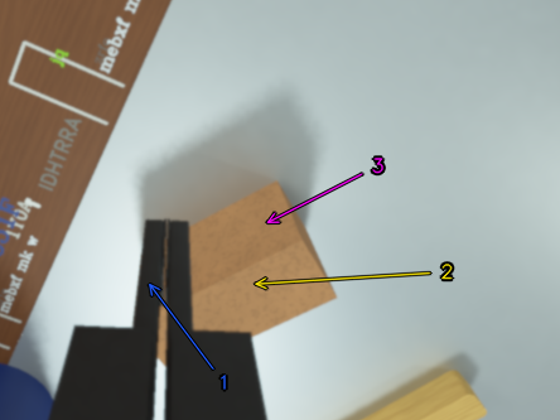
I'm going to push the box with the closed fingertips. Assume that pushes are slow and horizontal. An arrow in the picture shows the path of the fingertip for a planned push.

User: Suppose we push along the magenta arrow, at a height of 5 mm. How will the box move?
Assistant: It slides along with almost no turn.

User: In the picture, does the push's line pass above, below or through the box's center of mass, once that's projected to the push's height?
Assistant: Through it

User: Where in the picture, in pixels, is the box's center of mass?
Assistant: (227, 272)

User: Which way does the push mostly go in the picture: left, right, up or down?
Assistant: left

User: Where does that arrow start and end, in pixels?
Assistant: From (361, 174) to (268, 222)
